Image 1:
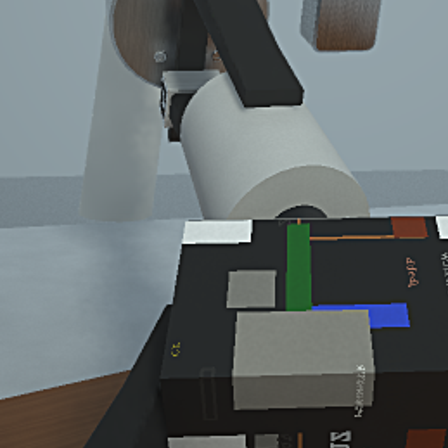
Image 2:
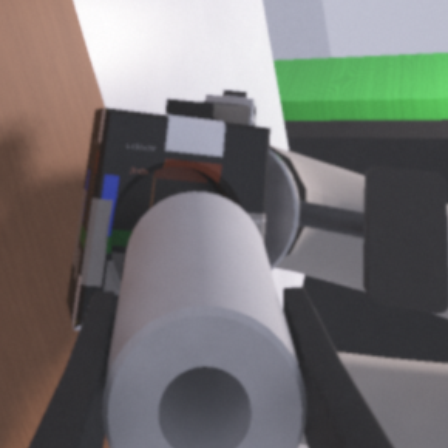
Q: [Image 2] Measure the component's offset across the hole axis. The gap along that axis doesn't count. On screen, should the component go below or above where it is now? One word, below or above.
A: above

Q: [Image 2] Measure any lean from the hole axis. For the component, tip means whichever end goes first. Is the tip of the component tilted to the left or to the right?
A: The tip is tilted to the right.

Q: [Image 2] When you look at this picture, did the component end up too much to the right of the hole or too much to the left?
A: right

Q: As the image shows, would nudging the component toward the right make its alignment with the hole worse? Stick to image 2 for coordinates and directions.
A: Yes

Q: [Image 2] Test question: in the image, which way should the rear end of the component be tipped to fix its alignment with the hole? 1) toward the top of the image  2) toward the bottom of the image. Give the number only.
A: 1
